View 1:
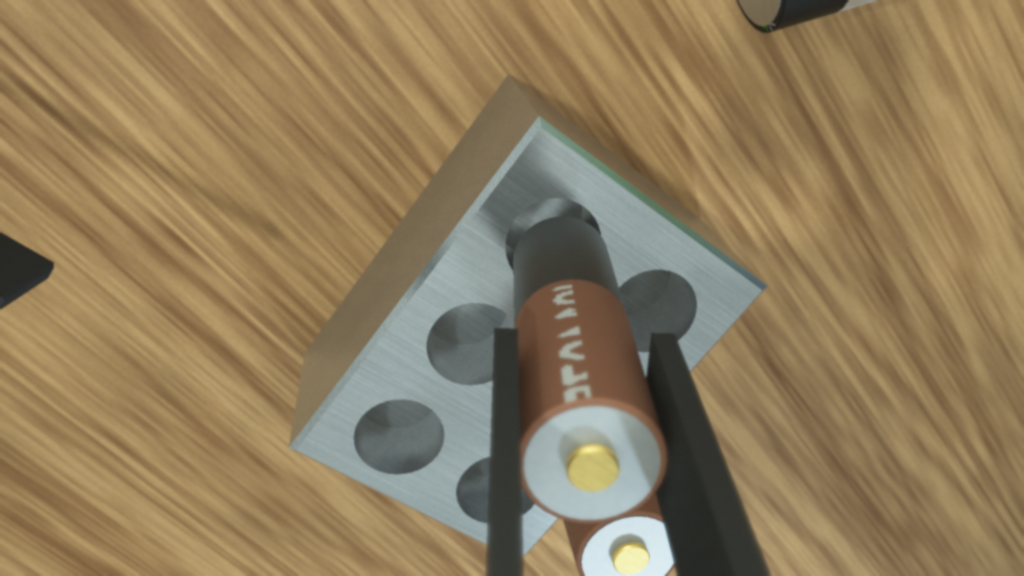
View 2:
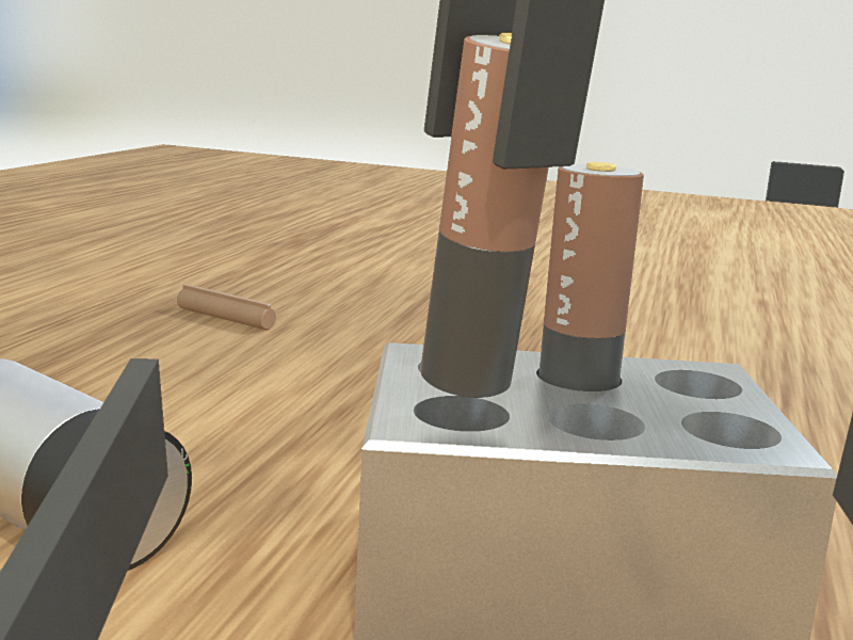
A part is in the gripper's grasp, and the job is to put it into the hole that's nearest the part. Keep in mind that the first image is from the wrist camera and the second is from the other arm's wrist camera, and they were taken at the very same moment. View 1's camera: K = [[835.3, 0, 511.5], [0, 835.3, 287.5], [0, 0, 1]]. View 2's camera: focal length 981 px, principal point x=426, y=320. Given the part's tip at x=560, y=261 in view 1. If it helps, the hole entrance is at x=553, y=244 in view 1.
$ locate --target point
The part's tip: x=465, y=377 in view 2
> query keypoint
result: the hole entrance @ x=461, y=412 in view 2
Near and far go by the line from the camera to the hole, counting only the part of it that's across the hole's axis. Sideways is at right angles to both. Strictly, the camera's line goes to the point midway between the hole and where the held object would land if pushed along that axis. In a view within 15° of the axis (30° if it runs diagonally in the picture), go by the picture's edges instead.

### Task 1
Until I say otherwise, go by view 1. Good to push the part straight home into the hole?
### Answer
No. Tilt the part's back end 7° to the right and 4° further from the camera, pivoting on its tip. Then push it straight in.
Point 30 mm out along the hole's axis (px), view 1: x=586, y=311
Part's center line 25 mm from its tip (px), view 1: x=569, y=318
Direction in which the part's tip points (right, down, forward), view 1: [0.00, -0.41, 0.91]
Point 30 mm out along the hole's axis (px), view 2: x=471, y=267
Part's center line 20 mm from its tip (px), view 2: x=479, y=284
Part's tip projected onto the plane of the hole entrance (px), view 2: x=462, y=412
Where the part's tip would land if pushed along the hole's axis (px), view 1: x=553, y=246
